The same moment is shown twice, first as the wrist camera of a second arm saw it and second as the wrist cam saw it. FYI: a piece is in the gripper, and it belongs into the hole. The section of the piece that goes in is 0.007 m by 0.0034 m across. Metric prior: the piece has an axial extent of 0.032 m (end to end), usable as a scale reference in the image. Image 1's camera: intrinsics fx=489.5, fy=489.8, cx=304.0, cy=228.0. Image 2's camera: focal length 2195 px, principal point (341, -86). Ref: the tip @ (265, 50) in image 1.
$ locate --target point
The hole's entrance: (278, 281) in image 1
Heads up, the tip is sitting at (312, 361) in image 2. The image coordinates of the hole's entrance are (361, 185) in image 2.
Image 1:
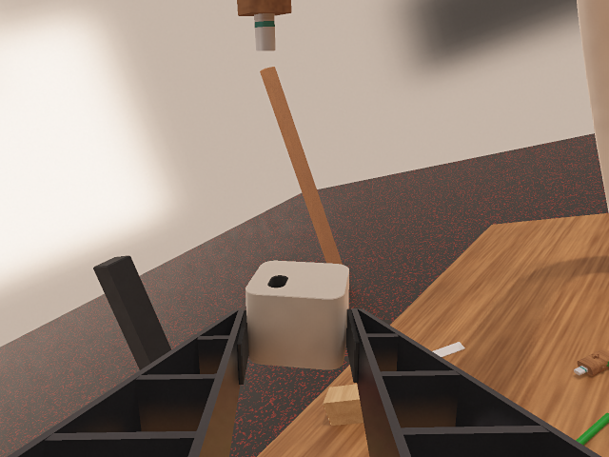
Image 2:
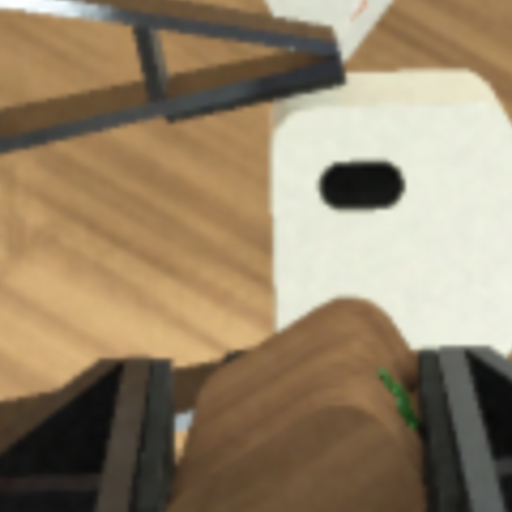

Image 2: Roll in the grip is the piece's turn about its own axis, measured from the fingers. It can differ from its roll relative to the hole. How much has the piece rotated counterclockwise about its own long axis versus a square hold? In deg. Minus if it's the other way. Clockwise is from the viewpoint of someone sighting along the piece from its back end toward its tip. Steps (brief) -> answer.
Across its tip, its midline runs from (272, 387) to (353, 336)
Square in the fingers, that would run from (264, 362) to (361, 360)
So it's rolled about 31° counterclockwise
So: 31
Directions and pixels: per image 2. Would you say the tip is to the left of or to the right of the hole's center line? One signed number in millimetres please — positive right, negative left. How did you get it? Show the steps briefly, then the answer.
Tip at (312, 361), hole at (361, 185)
Gap along the axis ≈ 60.0 mm
Pushed straight in, it lands at (302, 186)
Its miss has a component of 58.9 px left
Scale that way ≈ 10.1 px/mm
Offset = 58.9 / 10.1 = 5.8 mm
So: -5.8
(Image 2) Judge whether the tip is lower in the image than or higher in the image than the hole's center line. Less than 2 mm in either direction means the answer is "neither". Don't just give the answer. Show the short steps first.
Tip at (312, 361), hole at (361, 185)
Gap along the axis ≈ 60.0 mm
Pushed straight in, it lands at (302, 186)
Its miss has a component of 0.9 px toward the bottom of the picture
Scale that way ≈ 9.96 px/mm
Offset = 0.9 / 9.96 = 0.1 mm
So: neither
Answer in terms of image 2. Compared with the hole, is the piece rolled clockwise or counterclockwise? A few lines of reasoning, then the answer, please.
Across its tip, its midline runs from (272, 387) to (353, 336)
Matched to the hole, that would run from (264, 362) to (361, 360)
So it's rolled about 31° counterclockwise
So: counterclockwise
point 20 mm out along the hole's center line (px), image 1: (276, 212)
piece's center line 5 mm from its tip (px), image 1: (264, 27)
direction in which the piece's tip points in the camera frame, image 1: [0.02, 0.93, 0.35]
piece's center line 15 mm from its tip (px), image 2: (303, 428)
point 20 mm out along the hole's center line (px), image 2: (370, 231)
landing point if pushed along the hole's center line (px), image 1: (273, 290)
